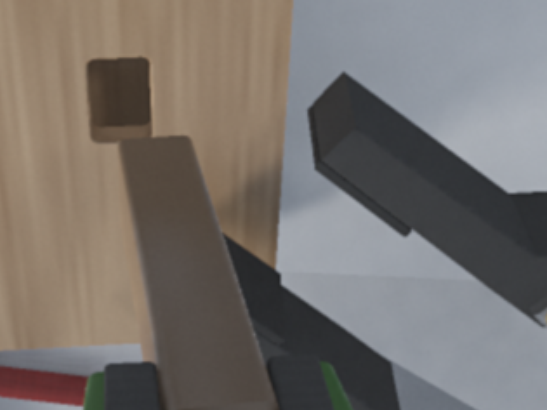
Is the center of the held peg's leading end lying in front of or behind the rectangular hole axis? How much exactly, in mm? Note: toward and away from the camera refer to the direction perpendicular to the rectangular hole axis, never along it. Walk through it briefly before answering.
Tip at [154, 181], rectangular hole at [120, 101]
Gap along the axis ≈ 34.9 mm
Pushed straight in, it lands at [145, 89]
Its miss has a component of 9.9 px toward the viewer
Scale that way ≈ 4.88 px/mm
Offset = 9.9 / 4.88 = 2.0 mm
So: 2.0 mm in front

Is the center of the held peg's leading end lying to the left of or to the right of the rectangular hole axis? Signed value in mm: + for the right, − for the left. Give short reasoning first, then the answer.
Tip at [154, 181], rectangular hole at [120, 101]
Gap along the axis ≈ 34.9 mm
Pushed straight in, it lands at [145, 89]
Its miss has a component of 26.0 px to the right
Scale that way ≈ 5.25 px/mm
Offset = 26.0 / 5.25 = 5.0 mm
So: 5.0

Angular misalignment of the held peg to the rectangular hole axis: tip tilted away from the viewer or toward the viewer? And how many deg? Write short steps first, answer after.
Tip at [154, 181]
50 mm back along its center line: [205, 393]
If it were straight, that would be at [176, 394]
The difference has a component of 2.3 px away from the viewer
At about 6.3 px/mm, that's 2.3 / 6.3 = 0.4 mm
Its rear end leans asin(0.4 / 50) = 0° that way
So: 0°
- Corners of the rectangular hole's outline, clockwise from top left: [85, 59], [151, 56], [153, 141], [91, 143]
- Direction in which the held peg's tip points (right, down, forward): [-0.12, -0.59, 0.80]
